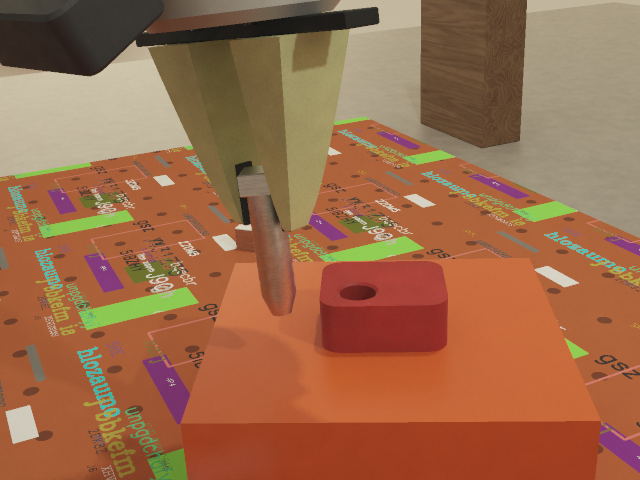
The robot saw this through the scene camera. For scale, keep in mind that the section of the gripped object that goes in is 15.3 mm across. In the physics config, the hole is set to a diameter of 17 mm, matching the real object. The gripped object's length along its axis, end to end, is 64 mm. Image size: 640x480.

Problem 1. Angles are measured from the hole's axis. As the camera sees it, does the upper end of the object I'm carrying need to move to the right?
Yes
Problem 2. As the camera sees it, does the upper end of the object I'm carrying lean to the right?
No
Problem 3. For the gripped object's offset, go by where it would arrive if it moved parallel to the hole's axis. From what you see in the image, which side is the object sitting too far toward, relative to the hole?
The left
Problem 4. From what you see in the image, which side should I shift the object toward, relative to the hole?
The right
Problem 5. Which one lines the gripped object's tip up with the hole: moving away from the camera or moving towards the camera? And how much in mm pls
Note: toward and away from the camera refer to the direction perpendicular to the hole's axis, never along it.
21.1 mm away
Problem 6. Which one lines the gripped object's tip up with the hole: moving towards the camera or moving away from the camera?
Away
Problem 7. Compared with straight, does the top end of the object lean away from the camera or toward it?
away
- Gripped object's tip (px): [281, 312]
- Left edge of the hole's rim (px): [339, 291]
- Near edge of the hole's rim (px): [358, 299]
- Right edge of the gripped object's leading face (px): [291, 311]
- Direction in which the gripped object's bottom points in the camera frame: [0.12, 0.95, 0.28]
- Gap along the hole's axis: 1.7 mm
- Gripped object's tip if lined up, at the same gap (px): [357, 287]
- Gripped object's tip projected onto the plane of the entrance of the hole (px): [281, 315]
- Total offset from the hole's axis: 40.6 mm
